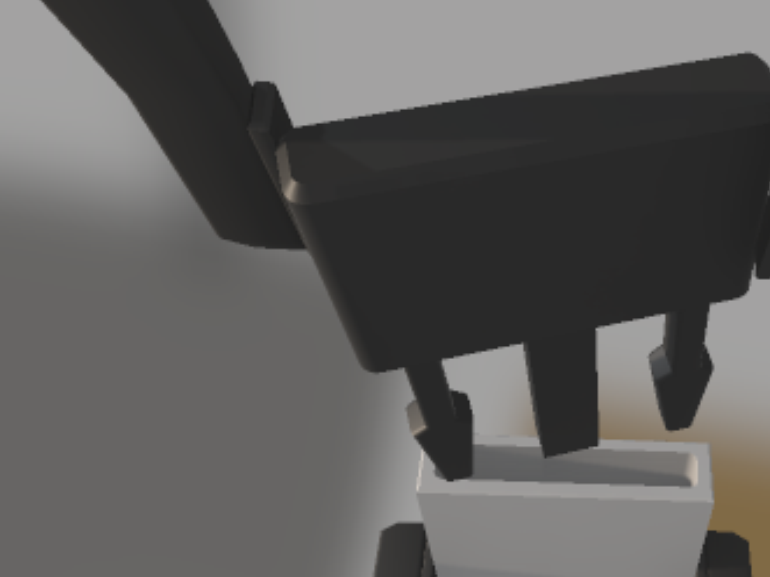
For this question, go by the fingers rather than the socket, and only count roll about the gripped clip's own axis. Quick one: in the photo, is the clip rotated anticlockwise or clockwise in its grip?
It's rotated anticlockwise in its grip.
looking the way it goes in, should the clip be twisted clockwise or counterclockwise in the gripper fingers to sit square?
clockwise
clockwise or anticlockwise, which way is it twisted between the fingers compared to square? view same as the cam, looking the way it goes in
anticlockwise
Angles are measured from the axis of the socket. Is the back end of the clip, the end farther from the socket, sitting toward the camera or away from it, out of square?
Toward the camera
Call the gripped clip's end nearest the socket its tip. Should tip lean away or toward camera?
toward
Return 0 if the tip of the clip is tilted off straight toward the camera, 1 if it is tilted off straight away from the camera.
1
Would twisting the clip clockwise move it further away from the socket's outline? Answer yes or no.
No
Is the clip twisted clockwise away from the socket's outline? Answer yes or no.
No
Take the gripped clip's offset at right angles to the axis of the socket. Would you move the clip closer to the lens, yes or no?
No
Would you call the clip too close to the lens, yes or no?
Yes
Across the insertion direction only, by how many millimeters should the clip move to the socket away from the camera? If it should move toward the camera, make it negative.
+4.6 mm
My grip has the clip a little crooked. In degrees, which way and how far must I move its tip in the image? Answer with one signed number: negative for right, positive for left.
3°
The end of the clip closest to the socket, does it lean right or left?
It leans right.
